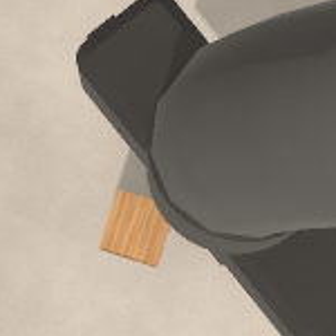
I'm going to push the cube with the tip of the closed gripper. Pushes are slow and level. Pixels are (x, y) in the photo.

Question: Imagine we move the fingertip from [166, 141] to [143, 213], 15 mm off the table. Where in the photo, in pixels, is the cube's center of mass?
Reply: [138, 229]

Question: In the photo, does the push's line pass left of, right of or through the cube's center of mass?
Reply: Through it

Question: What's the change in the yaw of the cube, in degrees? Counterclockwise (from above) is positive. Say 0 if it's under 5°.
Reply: 0
